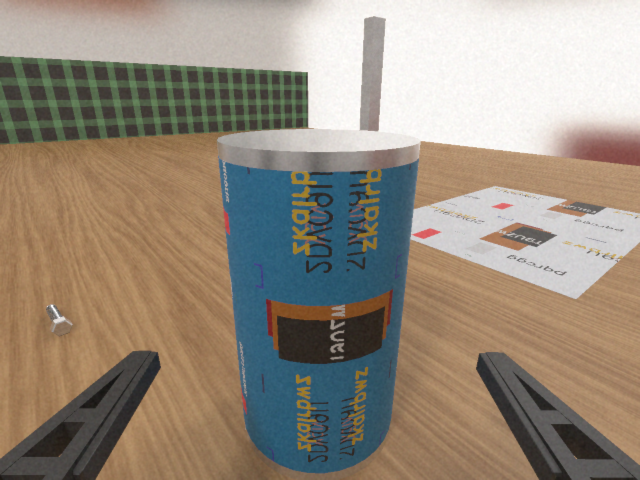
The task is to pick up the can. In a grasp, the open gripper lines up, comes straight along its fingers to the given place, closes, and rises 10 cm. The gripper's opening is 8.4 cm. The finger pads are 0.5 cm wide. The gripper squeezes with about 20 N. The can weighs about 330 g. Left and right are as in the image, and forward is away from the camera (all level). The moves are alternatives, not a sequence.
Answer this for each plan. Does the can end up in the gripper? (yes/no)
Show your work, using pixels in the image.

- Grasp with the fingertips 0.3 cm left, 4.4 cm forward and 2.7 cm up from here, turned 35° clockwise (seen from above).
Open fingertips: [229, 195] and [427, 240]
Their height above the table: 9.7 cm
Way in: clear.
The fingers overlap it by 2.8 cm from their tips.
Width at the pads: 6.4 cm
Once gripped, the pads press on it about 10° from head-on.
Weight: about 330 g
Center of mass: [318, 296]
The pads can hold that.
Answer: yes

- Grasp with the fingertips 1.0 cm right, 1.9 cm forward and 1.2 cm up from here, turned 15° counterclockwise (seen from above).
Open fingertips: [209, 303] and [472, 268]
Their height above the table: 8.2 cm
Way in: clear.
The fingers overlap it by 0.3 cm from their tips.
They only catch its edge, so the first finger pushes it aside.
Answer: no

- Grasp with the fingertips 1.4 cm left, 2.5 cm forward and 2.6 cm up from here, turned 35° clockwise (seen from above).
Open fingertips: [188, 209] and [403, 271]
Their height above the table: 9.6 cm
Way in: clear.
The fingers overlap it by 0.7 cm from their tips.
They meet a corner or a slope.
That's too steep for friction to hold.
Answer: no

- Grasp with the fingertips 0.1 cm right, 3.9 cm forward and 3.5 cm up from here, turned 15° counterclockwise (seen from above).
Open fingertips: [188, 202] and [434, 186]
Their height above the table: 10.5 cm
Way in: clear.
The fingers overlap it by 2.5 cm from their tips.
Width at the pads: 6.2 cm
Once gripped, the pads press on it about 15° from head-on.
Weight: about 330 g
Center of mass: [318, 296]
The pads can hold that.
Answer: yes
